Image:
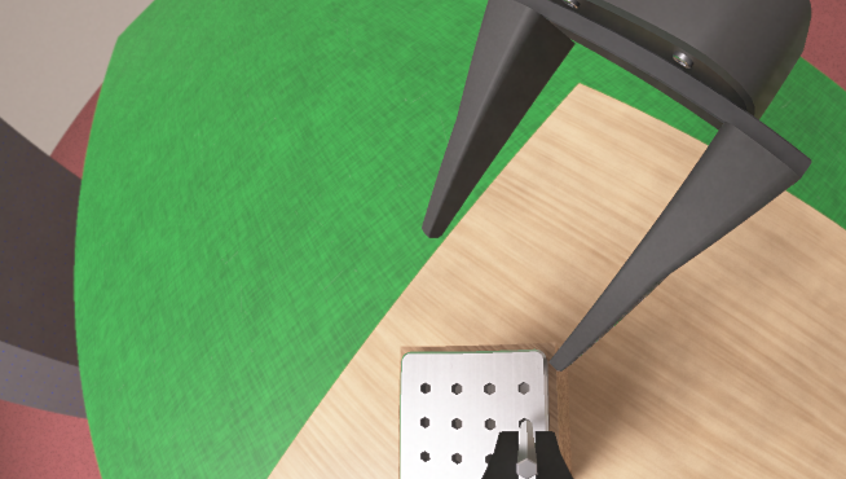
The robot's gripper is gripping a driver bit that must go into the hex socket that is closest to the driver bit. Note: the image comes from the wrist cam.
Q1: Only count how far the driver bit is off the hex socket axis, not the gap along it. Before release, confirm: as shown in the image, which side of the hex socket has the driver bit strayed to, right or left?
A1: Right
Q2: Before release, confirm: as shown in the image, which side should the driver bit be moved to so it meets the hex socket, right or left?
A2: Left
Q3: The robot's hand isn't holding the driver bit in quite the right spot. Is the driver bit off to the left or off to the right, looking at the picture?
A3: It's off to the right.
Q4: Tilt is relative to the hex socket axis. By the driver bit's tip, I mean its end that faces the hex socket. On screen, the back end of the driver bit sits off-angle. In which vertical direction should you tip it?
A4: Up
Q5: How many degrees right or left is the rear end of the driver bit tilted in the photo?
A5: 8° right.
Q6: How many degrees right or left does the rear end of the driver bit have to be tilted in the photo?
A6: 8° left.
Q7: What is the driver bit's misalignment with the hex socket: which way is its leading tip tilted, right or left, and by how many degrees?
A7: Left, 8 degrees
